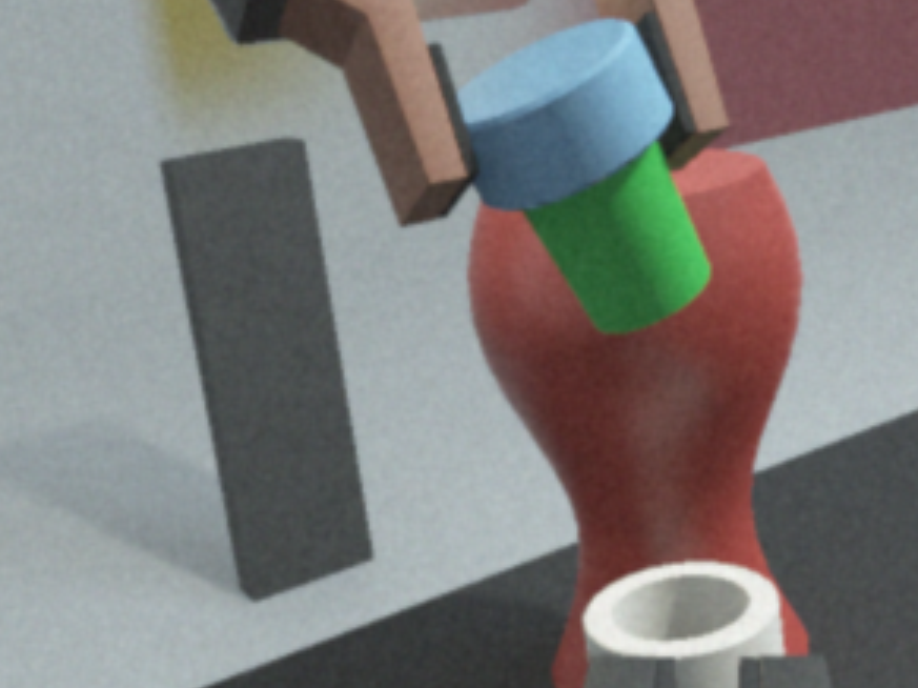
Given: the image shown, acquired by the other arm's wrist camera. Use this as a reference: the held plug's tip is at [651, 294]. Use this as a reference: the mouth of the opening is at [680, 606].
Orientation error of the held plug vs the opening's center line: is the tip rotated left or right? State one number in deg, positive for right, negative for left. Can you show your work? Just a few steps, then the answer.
Tip at [651, 294]
30 mm back along its center line: [576, 152]
If it were straight, that would be at [631, 128]
The difference has a component of 57.3 px left
At about 5.82 px/mm, that's 57.3 / 5.82 = 9.8 mm
Its top leans asin(9.8 / 30) = 19° that way, so its tip points right
=> 19
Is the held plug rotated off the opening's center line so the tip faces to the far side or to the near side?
Far side
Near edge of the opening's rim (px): [684, 640]
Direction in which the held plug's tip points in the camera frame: [0.41, 0.83, 0.39]
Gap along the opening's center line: 60.6 mm
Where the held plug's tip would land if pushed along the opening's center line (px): [688, 605]
